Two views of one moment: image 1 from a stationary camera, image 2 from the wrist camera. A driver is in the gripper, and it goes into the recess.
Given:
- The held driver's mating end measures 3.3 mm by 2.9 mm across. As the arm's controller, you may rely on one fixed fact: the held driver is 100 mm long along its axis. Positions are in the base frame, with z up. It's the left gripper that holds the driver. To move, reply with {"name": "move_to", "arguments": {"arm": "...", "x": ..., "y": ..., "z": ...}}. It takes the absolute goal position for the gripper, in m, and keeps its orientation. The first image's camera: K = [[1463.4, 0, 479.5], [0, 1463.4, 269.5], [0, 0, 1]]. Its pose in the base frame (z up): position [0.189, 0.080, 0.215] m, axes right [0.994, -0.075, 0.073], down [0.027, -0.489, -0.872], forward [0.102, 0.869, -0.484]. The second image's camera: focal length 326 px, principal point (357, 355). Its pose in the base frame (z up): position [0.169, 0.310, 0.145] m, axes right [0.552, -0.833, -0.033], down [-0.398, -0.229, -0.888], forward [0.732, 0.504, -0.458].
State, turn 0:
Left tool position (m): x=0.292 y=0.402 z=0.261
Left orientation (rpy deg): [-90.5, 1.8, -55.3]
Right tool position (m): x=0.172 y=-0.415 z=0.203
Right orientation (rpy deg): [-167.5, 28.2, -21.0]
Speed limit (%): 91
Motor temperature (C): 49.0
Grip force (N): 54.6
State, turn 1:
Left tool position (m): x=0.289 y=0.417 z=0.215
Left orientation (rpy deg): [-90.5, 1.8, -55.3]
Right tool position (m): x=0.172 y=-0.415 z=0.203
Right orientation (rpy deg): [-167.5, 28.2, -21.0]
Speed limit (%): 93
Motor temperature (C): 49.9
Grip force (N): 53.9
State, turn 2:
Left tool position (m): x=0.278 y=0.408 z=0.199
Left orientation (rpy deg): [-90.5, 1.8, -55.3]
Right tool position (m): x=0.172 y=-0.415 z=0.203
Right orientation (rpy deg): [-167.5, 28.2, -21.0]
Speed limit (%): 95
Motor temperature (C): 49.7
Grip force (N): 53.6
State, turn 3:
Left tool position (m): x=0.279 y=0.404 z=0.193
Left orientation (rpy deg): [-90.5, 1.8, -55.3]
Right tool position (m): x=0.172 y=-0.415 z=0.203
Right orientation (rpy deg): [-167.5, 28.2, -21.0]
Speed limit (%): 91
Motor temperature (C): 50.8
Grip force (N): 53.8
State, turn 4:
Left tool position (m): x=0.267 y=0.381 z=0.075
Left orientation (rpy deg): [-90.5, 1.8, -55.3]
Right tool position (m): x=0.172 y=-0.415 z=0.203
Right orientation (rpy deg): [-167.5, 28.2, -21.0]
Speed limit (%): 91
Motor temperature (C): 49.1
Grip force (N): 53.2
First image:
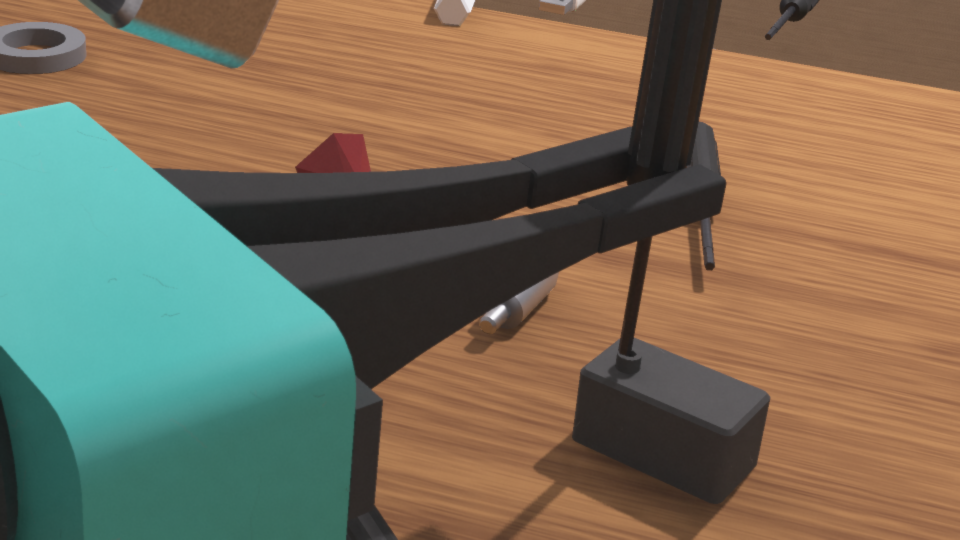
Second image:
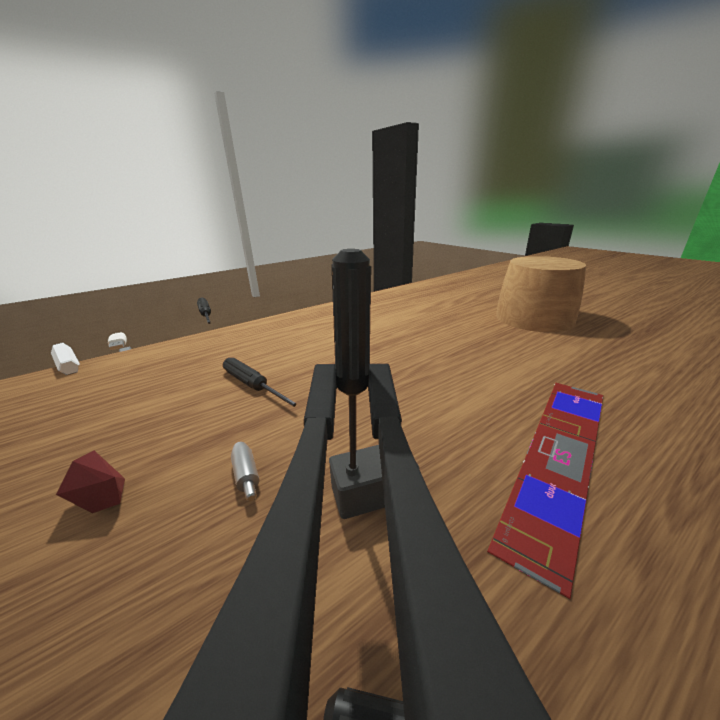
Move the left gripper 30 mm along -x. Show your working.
Now at x=0.267 y=0.381 z=0.075
Move by x=-0.030 y=0.000 z=0.000
x: 0.267 - 0.030 = 0.237
y: 0.381 + 0.000 = 0.381
z: 0.075 + 0.000 = 0.075
Final answer: {"name": "move_to", "arguments": {"arm": "left", "x": 0.237, "y": 0.381, "z": 0.075}}
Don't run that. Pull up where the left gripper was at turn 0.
x=0.292 y=0.402 z=0.261
